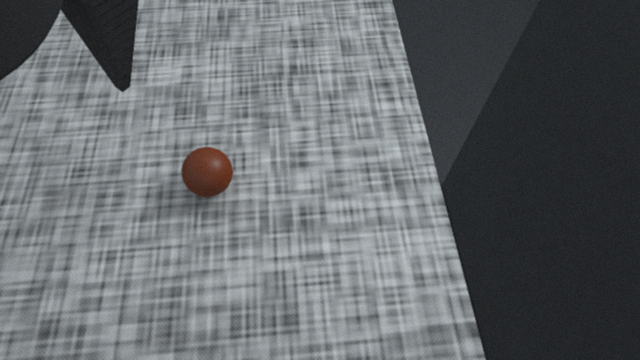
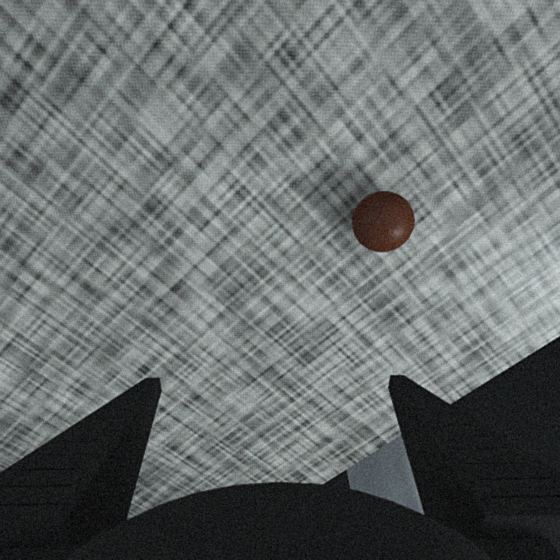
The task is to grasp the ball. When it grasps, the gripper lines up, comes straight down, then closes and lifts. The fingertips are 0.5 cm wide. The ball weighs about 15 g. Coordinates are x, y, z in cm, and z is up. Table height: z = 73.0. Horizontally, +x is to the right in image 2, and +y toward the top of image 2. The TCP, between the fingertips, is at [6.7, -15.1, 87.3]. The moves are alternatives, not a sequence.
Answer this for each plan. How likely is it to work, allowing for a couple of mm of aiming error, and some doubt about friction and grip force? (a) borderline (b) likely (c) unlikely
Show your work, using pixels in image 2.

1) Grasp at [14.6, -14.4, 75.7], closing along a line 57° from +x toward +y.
Open fingertips: [368, 284] and [448, 188]
Their height above the table: 2.7 cm
Way in: clear.
The fingers overlap it by 0.4 cm from their tips.
They meet a corner or a slope.
That's too steep for friction to hold.
Answer: c

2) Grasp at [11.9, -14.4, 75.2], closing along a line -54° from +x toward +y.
Open fingertips: [327, 188] and [388, 280]
Their height above the table: 2.2 cm
Way in: clear.
The fingers overlap it by 0.8 cm from their tips.
They meet a corner or a slope.
That's too steep for friction to hold.
Answer: c

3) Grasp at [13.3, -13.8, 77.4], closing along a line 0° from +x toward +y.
Open fingertips: [330, 239] and [460, 238]
Their height above the table: 4.4 cm
Way in: clear.
Between the pads: nothing. They close 0.7 cm short of it.
Answer: c

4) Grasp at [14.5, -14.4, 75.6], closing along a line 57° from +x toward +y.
Open fingertips: [367, 284] and [447, 188]
Their height above the table: 2.6 cm
Way in: clear.
The fingers overlap it by 0.5 cm from their tips.
They meet a corner or a slope.
That's too steep for friction to hold.
Answer: c

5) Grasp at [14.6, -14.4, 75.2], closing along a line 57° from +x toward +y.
Open fingertips: [367, 281] and [446, 186]
Their height above the table: 2.2 cm
Way in: clear.
The fingers overlap it by 0.8 cm from their tips.
They meet a corner or a slope.
That's too steep for friction to hold.
Answer: c

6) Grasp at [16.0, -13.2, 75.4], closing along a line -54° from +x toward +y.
Open fingertips: [403, 166] and [457, 262]
Their height above the table: 2.4 cm
Way in: clear.
Between the pads: nothing. They close 0.5 cm to the side of it.
Answer: c
